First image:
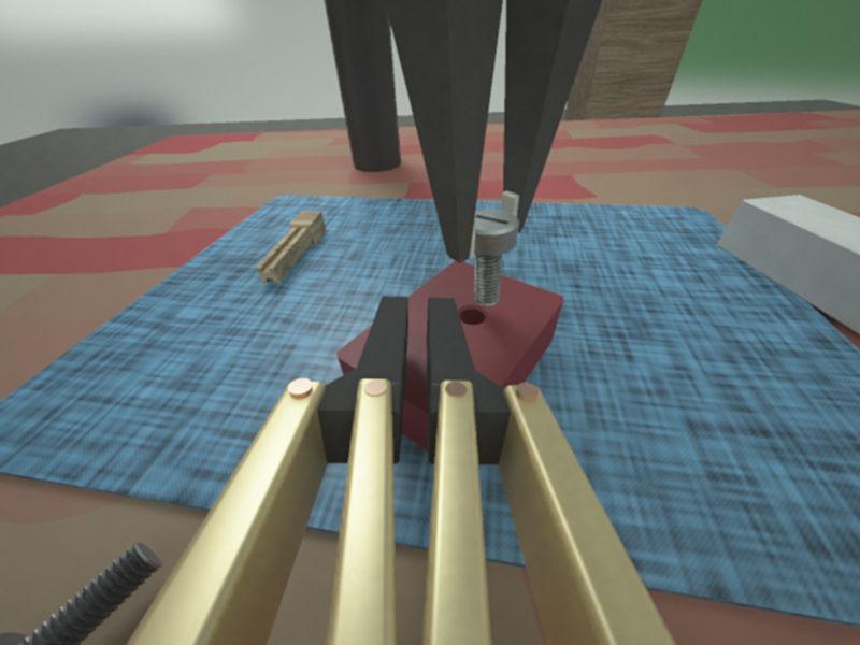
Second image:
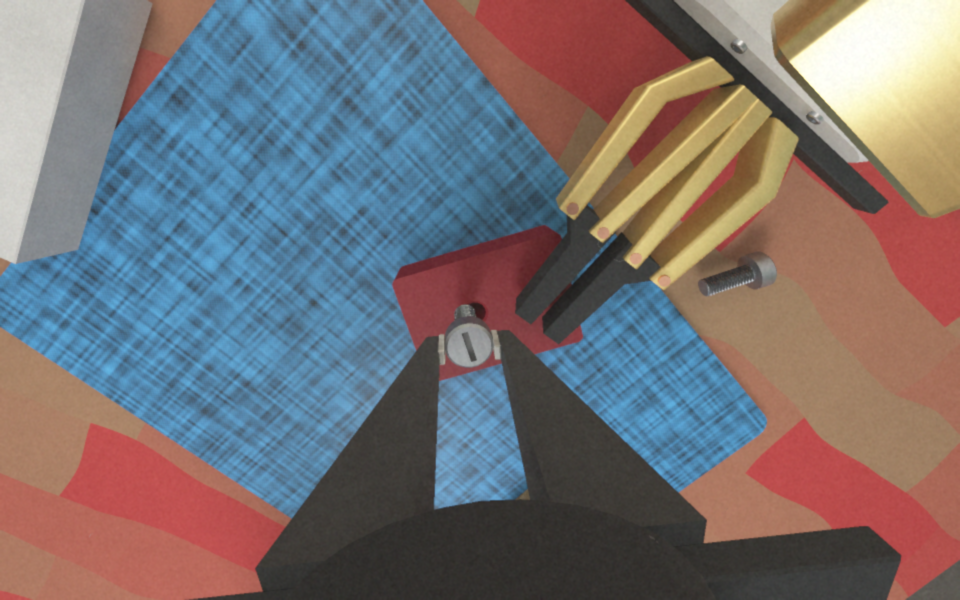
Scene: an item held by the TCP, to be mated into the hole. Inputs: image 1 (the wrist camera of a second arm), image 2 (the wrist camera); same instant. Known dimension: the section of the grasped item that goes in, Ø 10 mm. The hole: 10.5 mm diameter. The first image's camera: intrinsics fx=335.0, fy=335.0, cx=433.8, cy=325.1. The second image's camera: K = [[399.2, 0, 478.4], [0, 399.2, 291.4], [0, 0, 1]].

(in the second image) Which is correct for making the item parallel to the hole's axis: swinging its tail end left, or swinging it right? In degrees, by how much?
left, 2 deg
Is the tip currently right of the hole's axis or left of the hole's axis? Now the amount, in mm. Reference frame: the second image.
left, 5 mm
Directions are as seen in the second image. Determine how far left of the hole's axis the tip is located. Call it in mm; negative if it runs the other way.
5
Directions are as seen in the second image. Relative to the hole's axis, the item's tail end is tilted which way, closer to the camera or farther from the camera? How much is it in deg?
farther, 1 deg
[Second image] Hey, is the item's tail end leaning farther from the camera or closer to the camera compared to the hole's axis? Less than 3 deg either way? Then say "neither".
neither
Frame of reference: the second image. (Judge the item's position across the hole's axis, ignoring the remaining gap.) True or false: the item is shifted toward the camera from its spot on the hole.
True
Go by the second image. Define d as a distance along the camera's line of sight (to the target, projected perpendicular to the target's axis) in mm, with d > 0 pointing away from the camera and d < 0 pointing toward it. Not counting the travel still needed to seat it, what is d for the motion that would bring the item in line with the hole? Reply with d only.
3
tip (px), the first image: (486, 299)
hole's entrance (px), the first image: (472, 314)
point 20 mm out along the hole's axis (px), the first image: (474, 273)
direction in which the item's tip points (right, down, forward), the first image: [0.07, 0.75, 0.66]
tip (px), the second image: (464, 313)
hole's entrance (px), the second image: (475, 313)
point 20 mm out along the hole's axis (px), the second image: (477, 329)
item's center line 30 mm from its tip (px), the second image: (468, 342)
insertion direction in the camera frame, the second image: [-0.06, -0.31, 0.95]
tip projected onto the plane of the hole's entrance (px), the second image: (464, 308)
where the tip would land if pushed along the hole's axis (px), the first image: (485, 312)
